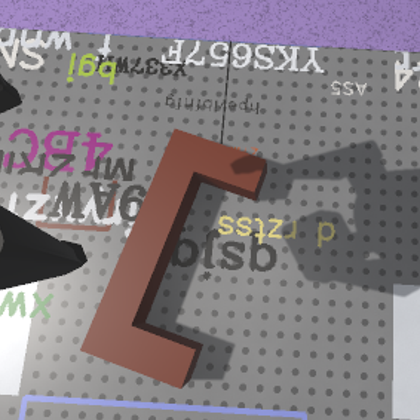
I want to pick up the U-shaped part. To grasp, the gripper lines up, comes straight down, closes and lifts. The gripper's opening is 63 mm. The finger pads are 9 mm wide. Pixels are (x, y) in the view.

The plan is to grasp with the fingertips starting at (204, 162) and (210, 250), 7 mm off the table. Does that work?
No
